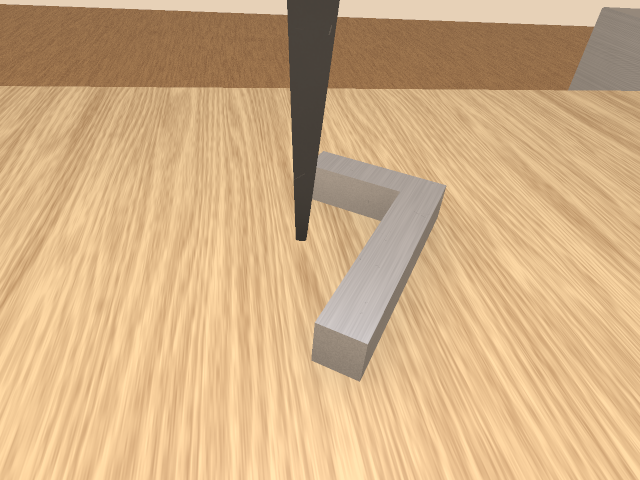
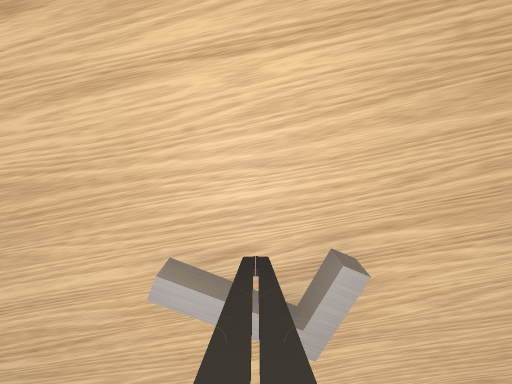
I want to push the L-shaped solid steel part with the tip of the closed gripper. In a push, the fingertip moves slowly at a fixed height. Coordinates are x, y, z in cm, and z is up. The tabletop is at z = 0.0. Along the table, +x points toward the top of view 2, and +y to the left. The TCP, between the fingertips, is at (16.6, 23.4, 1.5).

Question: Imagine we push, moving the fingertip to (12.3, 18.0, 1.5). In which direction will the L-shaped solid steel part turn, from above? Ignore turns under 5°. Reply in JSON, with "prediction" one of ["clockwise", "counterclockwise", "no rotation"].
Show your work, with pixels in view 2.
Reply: The push goes from (255, 259) to (333, 314).
In view 2, it goes mostly right.
The center of mass is at (268, 304).
The push's line passes above the center of mass.
Pushing right, above the center of mass, turns it clockwise.
Answer: {"prediction": "clockwise"}

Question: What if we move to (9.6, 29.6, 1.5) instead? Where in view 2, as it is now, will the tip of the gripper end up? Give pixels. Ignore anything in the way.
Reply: (172, 345)
